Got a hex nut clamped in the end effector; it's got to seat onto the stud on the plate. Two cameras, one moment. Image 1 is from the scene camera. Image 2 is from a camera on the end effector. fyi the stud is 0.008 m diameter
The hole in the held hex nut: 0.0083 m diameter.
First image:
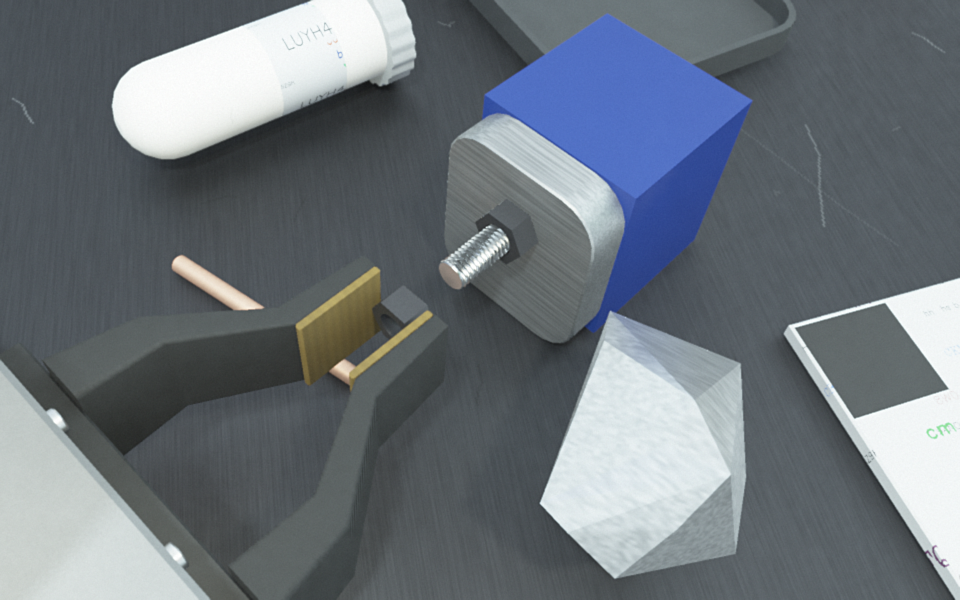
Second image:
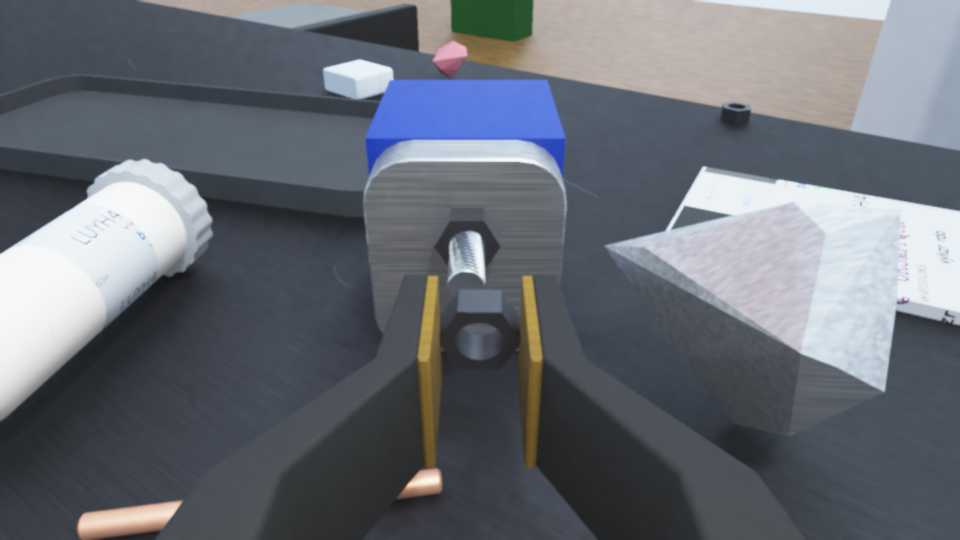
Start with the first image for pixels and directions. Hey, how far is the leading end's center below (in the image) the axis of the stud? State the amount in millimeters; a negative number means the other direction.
1.5
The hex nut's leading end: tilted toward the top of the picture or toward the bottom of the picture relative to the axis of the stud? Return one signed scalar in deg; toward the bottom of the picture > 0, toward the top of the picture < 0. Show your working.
Leading end at (416, 311)
10 mm back along its center line: (382, 338)
If it were straight, that would be at (383, 337)
The difference has a component of 0.2 px toward the bottom of the picture
At about 4.66 px/mm, that's 0.2 / 4.66 = 0.0 mm
Its tail end leans asin(0.0 / 10) = 0° that way
Answer: 0
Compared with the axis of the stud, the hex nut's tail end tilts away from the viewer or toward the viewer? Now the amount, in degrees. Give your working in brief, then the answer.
Leading end at (416, 311)
10 mm back along its center line: (382, 338)
If it were straight, that would be at (383, 337)
The difference has a component of 0.7 px away from the viewer
At about 1.73 px/mm, that's 0.7 / 1.73 = 0.4 mm
Its tail end leans asin(0.4 / 10) = 2° that way, so its leading end points toward the viewer
Answer: Away, 2°
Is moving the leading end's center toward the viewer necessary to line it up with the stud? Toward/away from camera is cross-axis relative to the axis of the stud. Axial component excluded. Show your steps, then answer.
The first image: leading end at (416, 311), stud at (450, 276)
The second image: leading end at (480, 317), stud at (466, 286)
Let g be the gap along the axis, d the offset away from the first image's camera, and s the offset downward in the first image
s ≈ 1.5 mm
In the first image it looks 10.6 mm out along the axis: 0.89 g + 0.46 d = 10.6
In the second image it looks 5.5 mm out along the axis: 0.55 g + 0.76 d + 0.35 s = 5.5
Solving: g = 13.6 mm, d = -3.3 mm
Answer: No
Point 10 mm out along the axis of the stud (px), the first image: (419, 300)
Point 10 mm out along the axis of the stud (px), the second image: (465, 315)
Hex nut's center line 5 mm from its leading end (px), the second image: (479, 335)
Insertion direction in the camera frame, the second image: [0.00, -0.53, 0.85]
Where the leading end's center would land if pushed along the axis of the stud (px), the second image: (480, 276)
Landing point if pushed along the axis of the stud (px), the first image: (459, 277)
